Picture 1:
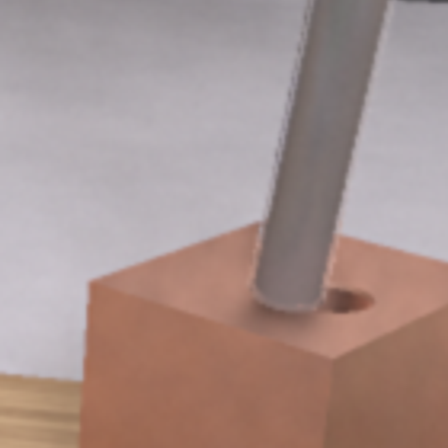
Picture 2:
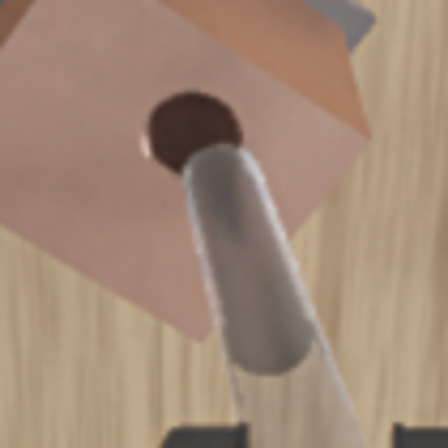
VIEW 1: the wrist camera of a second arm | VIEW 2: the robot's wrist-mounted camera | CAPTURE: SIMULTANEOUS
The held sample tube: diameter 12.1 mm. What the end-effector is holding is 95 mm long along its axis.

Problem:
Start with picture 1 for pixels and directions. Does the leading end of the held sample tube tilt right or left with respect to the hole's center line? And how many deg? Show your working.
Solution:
Leading end at [285, 297]
30 mm back along its center line: [324, 120]
If it were straight, that would be at [304, 113]
The difference has a component of 21.0 px right
At about 6.79 px/mm, that's 21.0 / 6.79 = 3.1 mm
Its rear end leans asin(3.1 / 30) = 6° that way, so its leading end points left
Final answer: 6° left
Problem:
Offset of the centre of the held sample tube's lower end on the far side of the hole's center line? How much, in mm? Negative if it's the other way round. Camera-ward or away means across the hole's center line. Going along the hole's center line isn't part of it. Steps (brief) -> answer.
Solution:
Picture 1: leading end at [285, 297], hole at [325, 296]
Picture 2: leading end at [221, 178], hole at [191, 137]
Let g be the gap along the axis, d the offset away from picture 1's camera, and s the offset to the right in picture 1
s ≈ -6.3 mm
In picture 1 it looks -0.8 mm out along the axis: 0.95 g + 0.33 d = -0.8
In picture 2 it looks 4.6 mm across the axis (right is positive): -1.0 d + 0.07 s = 4.6
Solving: g = 0.9 mm, d = -5.0 mm
Final answer: -5.0
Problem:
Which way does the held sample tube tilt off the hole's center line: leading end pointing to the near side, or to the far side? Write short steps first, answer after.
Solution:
If it were straight, the held sample tube would be seen about 71° from end-on
It's seen about 66° from end-on
Its rear end leans 71 - 66 = 5° to the near side, so its leading end points to the far side
Final answer: Far side
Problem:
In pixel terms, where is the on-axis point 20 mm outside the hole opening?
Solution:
[339, 176]
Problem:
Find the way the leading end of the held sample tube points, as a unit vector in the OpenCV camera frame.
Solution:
[-0.09, 0.90, 0.42]
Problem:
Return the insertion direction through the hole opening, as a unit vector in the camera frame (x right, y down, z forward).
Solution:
[-0.01, 0.95, 0.32]
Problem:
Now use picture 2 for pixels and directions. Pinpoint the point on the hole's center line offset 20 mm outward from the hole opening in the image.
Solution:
[190, 197]
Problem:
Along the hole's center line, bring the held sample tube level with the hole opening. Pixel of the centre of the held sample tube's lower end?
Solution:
[220, 176]
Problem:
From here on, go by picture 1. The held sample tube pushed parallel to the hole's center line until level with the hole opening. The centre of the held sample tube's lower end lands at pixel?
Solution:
[284, 302]
